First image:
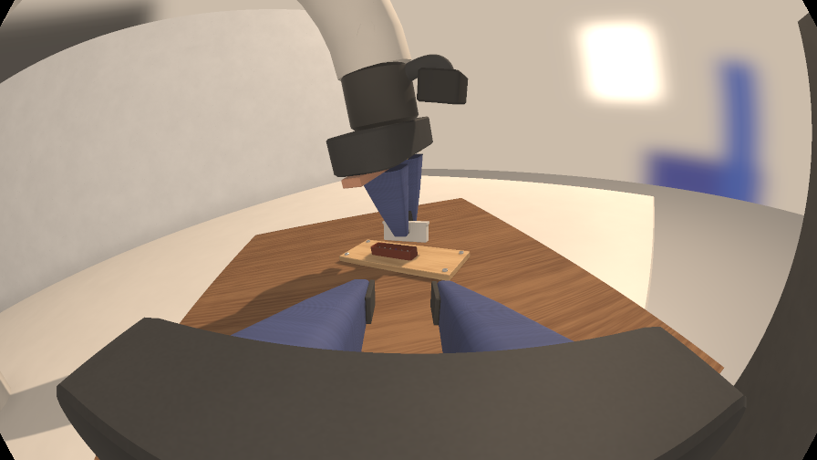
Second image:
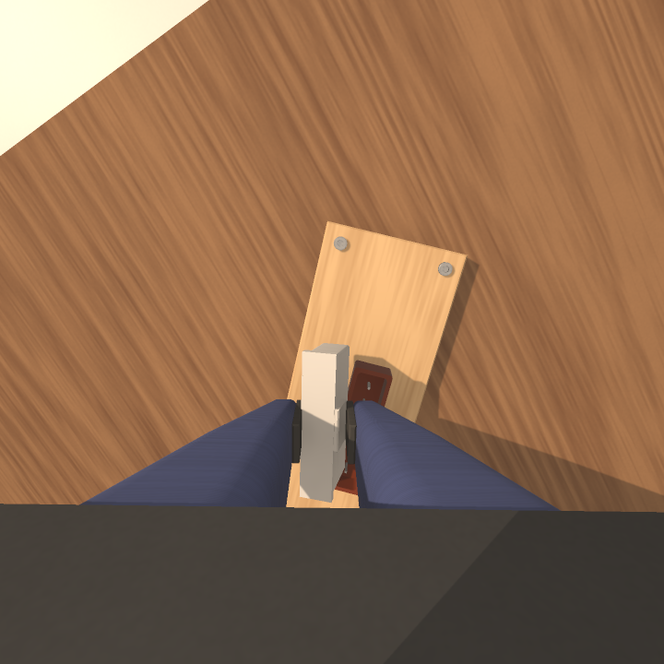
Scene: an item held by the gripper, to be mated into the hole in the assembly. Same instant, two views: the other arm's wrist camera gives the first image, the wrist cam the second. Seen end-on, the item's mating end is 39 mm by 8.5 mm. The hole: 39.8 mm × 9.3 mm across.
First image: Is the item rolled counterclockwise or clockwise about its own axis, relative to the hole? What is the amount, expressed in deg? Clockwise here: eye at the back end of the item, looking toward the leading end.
counterclockwise, 12°
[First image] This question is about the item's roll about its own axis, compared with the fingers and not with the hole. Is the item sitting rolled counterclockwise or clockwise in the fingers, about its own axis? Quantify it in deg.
clockwise, 1°
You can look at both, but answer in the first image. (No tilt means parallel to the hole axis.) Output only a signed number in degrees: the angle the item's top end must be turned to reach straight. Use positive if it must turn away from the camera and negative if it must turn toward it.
-9
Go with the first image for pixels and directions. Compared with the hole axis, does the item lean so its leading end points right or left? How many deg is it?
left, 7°
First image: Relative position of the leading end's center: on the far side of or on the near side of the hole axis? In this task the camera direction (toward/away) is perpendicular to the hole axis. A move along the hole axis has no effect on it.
far side
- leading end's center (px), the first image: (405, 240)
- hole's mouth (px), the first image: (392, 246)
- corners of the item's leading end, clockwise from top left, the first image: (383, 240), (387, 238), (428, 240), (425, 242)
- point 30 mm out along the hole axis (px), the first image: (387, 213)
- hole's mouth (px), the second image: (357, 433)
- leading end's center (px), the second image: (333, 406)
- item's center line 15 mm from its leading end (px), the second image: (319, 425)
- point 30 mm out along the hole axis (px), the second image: (355, 492)
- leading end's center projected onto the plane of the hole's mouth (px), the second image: (334, 402)
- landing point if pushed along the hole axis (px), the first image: (406, 243)
